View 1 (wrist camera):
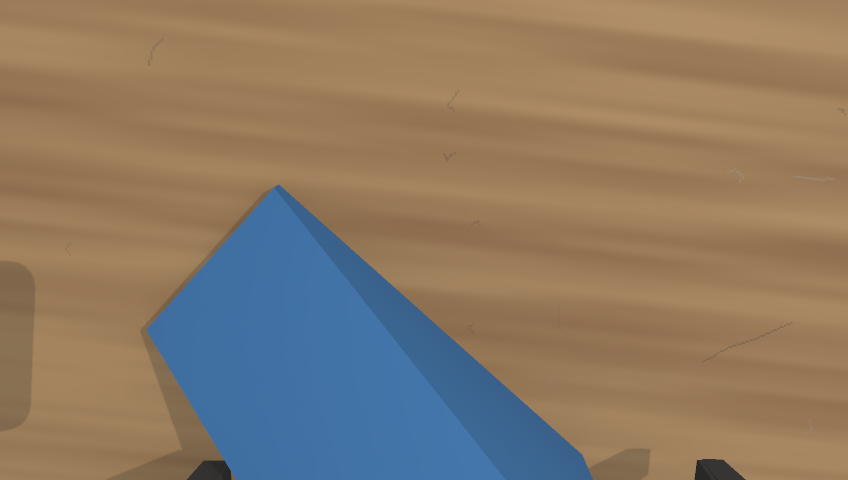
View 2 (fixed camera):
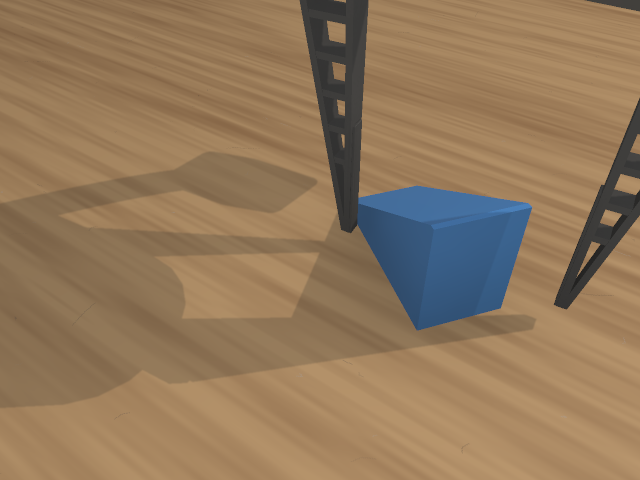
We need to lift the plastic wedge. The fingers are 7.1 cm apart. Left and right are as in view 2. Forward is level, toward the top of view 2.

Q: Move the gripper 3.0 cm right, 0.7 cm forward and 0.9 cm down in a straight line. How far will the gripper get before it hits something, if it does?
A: About 0.6 cm
